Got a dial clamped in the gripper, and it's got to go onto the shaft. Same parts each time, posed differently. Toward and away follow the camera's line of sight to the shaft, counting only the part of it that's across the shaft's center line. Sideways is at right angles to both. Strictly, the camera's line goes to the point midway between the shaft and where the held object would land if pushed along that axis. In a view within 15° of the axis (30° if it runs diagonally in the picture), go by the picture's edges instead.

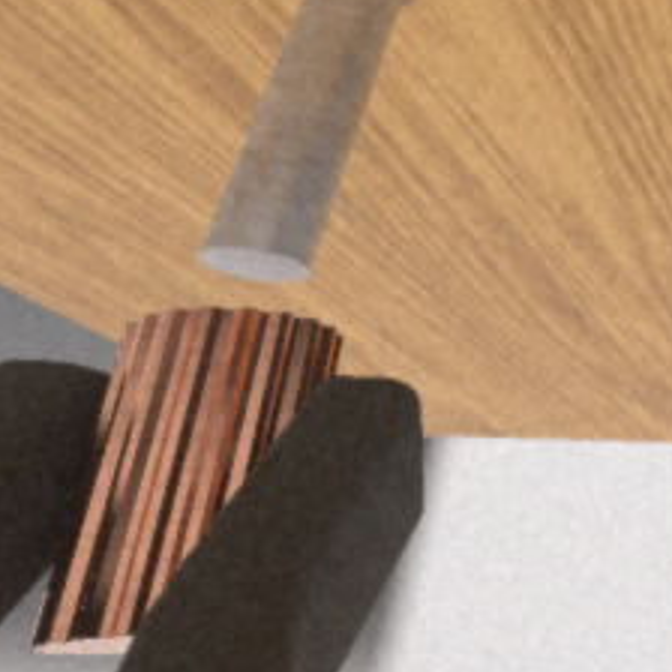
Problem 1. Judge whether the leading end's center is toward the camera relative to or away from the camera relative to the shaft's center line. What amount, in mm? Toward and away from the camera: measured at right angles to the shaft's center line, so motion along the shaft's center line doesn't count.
Away, 4 mm
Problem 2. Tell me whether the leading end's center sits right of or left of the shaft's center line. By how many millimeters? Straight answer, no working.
Right, 1 mm
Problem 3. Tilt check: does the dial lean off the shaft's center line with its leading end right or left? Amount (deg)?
Left, 6°
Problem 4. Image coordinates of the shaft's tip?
(254, 265)
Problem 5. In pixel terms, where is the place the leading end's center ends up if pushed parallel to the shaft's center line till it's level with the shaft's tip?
(258, 280)

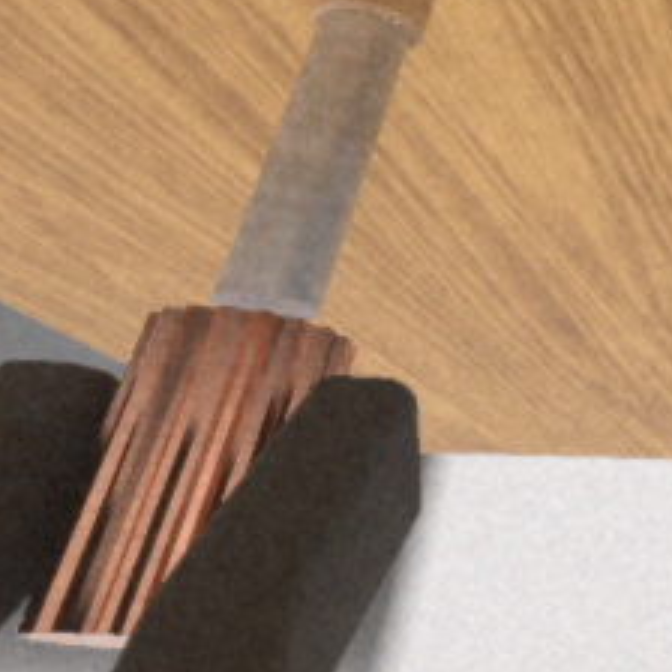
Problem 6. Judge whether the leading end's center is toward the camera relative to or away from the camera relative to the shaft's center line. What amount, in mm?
0 mm
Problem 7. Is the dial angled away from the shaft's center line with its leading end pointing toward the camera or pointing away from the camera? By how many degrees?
0°
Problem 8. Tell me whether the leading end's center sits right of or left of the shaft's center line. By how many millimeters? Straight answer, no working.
0 mm
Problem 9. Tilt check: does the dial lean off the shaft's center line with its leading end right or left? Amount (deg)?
0°
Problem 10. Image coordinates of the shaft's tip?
(265, 308)
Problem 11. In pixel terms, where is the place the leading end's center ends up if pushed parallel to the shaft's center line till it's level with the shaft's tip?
(265, 308)

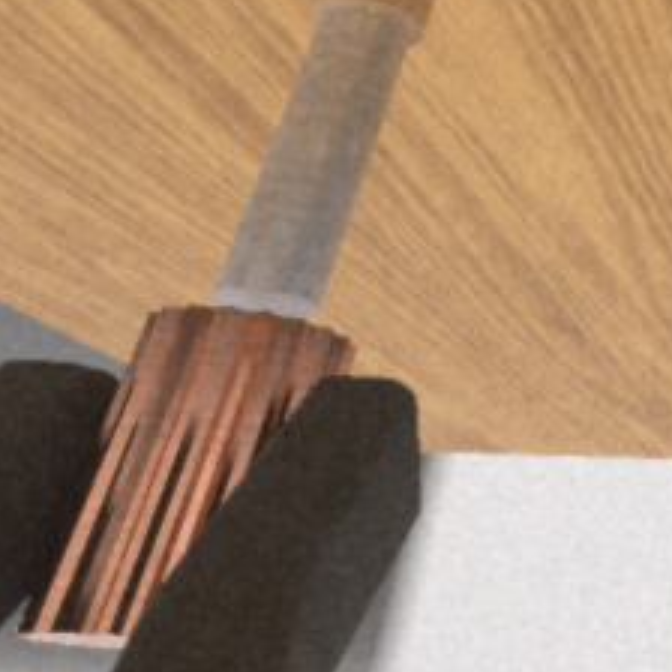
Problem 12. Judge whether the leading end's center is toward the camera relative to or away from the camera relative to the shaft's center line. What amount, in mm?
0 mm
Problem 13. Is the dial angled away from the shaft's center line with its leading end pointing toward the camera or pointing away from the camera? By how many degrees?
0°
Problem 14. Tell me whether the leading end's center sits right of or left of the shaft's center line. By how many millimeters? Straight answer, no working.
0 mm
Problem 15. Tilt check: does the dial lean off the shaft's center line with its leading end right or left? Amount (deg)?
0°
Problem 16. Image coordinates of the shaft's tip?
(266, 304)
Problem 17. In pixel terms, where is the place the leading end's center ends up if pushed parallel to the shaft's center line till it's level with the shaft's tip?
(266, 304)

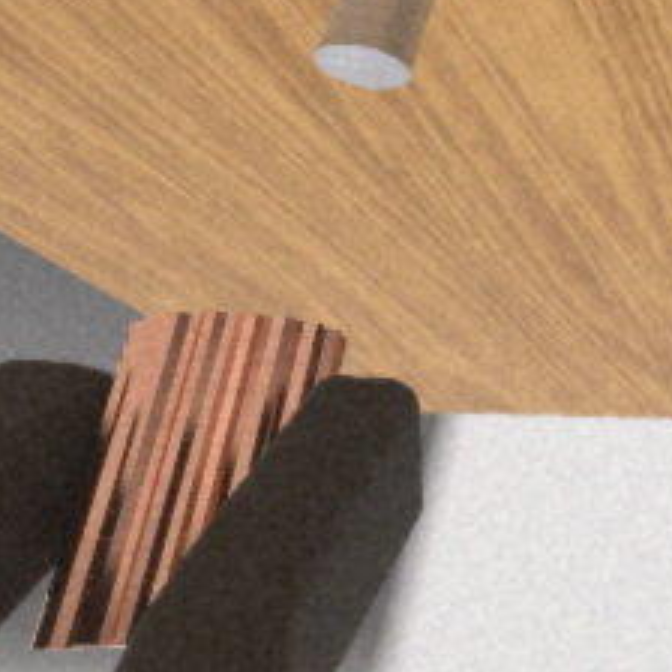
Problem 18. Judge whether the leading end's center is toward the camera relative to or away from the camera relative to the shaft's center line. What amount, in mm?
Away, 3 mm
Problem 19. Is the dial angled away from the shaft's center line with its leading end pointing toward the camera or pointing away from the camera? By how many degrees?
Toward, 2°
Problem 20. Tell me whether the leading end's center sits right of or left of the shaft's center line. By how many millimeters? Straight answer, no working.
Left, 2 mm
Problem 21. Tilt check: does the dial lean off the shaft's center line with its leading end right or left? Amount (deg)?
Left, 5°
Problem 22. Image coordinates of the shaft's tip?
(363, 67)
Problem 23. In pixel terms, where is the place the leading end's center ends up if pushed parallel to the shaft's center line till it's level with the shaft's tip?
(337, 78)

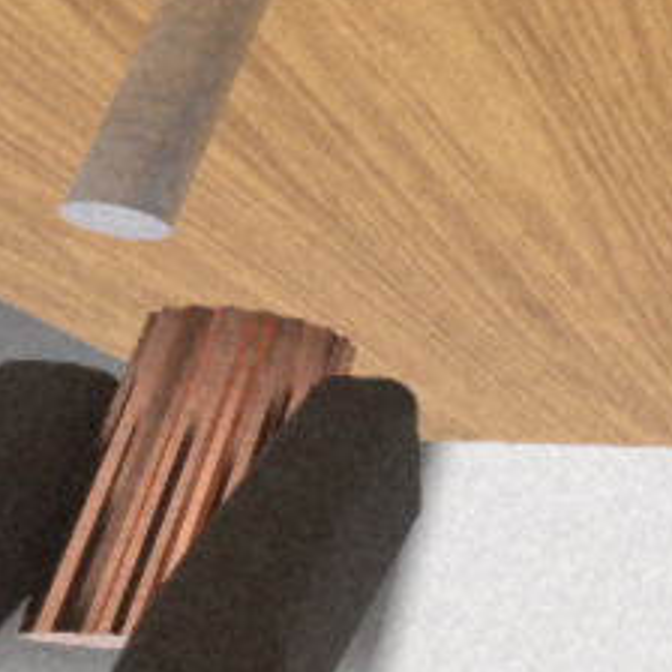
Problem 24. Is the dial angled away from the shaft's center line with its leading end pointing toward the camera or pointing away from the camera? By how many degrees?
0°
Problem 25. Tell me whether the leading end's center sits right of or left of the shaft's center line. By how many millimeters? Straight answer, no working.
Right, 12 mm
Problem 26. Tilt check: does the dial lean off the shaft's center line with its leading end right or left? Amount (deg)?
0°
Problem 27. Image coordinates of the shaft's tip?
(115, 221)
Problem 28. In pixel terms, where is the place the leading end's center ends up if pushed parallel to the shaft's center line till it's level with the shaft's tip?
(288, 244)
